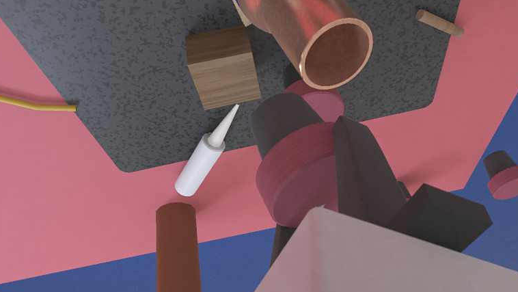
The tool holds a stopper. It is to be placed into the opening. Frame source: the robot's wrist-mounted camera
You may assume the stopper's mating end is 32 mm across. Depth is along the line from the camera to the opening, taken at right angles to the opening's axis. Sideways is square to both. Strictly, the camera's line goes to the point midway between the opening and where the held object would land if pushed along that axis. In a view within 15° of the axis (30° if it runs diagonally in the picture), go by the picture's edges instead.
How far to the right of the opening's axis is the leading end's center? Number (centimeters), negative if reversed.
-3.66
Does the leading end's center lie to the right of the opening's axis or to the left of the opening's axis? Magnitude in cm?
Left, 3.66 cm
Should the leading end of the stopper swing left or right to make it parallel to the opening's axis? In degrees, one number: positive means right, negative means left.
1
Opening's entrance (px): (337,56)
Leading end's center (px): (279,117)
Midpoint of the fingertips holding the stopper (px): (318,174)
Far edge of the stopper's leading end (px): (292,132)
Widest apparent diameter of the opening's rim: 74 px
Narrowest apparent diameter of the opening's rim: 51 px
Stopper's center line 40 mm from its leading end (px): (319,183)
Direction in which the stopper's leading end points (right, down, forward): [-0.42, -0.72, 0.56]
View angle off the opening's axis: 45°
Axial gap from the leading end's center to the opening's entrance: 1.23 cm
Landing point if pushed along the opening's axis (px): (269,100)
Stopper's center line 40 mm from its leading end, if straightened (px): (317,183)
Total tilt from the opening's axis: 1°
